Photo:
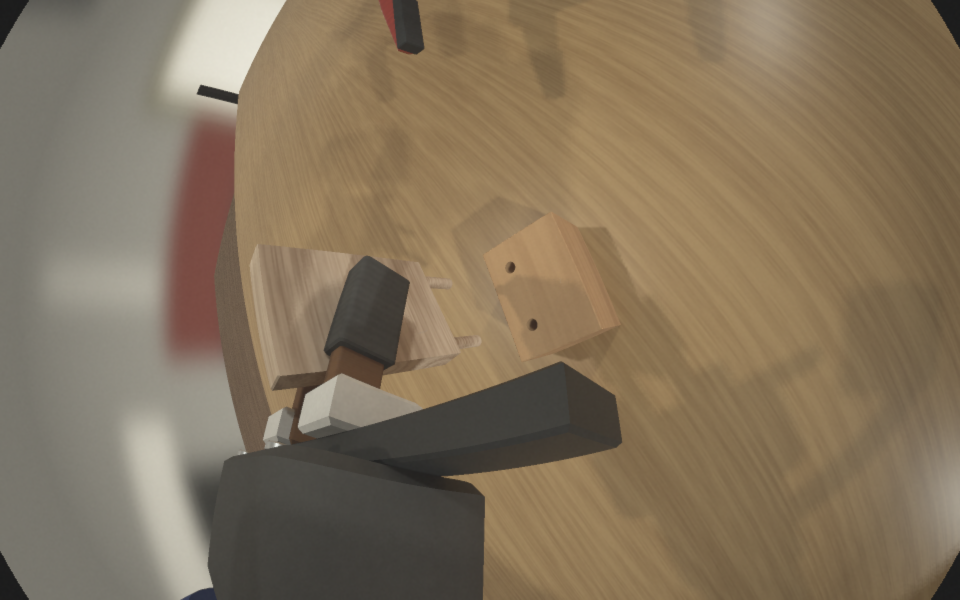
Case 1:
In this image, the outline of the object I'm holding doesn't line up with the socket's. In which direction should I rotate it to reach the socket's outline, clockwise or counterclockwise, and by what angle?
Clockwise, 10°.
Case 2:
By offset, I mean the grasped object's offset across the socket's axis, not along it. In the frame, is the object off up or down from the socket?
down
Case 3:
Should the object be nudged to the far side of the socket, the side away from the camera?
No
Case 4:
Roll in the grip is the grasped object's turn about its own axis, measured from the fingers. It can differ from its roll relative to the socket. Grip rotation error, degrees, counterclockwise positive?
+10°
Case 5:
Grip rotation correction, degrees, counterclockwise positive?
-10°
